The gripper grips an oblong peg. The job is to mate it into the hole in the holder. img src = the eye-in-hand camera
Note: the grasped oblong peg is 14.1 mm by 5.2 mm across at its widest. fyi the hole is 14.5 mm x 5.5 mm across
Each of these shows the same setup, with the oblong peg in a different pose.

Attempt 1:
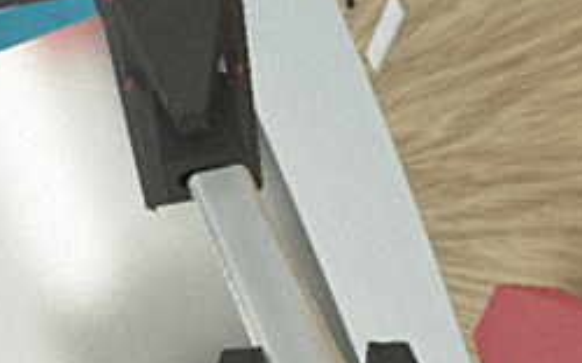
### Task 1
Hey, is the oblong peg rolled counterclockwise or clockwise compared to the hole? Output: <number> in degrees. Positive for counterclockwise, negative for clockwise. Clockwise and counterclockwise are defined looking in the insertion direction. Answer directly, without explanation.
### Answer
-3

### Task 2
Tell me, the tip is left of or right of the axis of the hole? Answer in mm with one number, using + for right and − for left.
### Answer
2.4

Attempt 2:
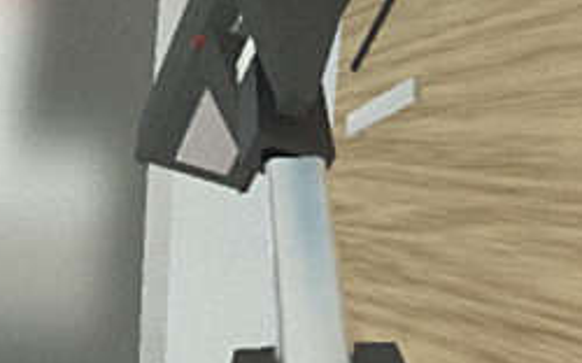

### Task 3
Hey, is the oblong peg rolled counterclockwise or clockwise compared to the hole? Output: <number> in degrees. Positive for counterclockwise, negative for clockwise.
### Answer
25

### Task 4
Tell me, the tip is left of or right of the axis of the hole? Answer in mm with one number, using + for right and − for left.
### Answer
1.7

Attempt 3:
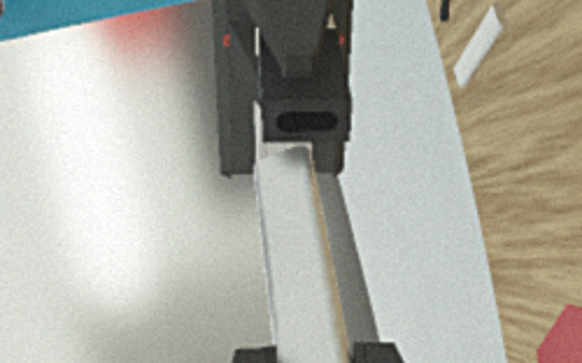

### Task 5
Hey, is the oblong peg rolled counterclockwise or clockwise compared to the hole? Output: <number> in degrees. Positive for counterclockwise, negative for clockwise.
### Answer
24

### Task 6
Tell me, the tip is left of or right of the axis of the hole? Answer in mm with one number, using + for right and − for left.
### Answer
-6.8

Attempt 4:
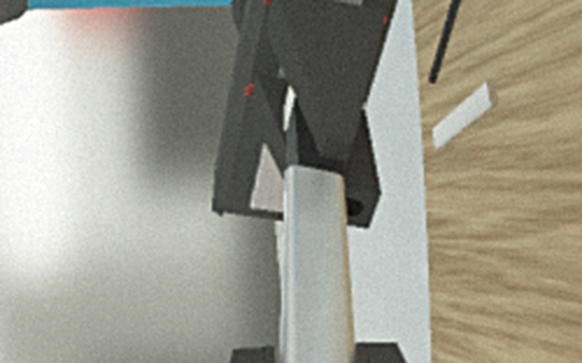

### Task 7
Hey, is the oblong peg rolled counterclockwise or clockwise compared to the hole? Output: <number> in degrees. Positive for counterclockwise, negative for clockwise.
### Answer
-1

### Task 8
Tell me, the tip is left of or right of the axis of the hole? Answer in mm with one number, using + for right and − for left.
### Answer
-4.3

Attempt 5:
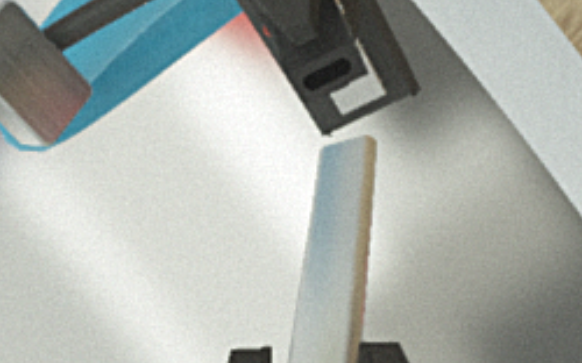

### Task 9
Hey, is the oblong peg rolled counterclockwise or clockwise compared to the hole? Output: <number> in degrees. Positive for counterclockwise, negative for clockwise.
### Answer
-2

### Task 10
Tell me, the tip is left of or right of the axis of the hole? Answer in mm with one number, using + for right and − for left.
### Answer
-0.7

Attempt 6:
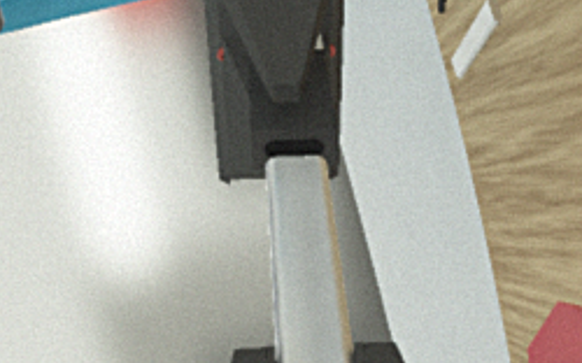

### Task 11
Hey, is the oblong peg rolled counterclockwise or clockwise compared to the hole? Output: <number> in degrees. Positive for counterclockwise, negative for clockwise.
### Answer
0

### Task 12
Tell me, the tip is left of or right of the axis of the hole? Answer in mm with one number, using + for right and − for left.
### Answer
0.0

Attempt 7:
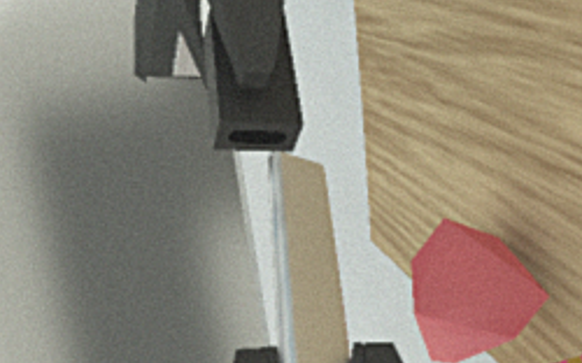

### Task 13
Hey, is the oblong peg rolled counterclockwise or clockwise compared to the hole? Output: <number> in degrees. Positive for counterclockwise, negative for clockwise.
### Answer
-10

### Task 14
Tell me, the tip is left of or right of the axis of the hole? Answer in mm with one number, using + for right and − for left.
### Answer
8.2

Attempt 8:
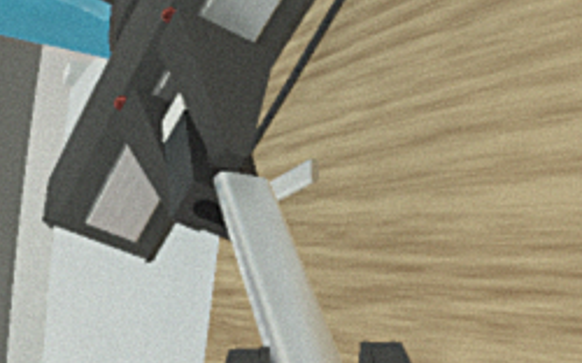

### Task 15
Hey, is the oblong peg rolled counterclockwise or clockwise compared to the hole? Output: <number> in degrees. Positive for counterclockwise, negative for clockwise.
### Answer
12

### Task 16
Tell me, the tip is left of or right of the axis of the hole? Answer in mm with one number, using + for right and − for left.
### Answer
6.8
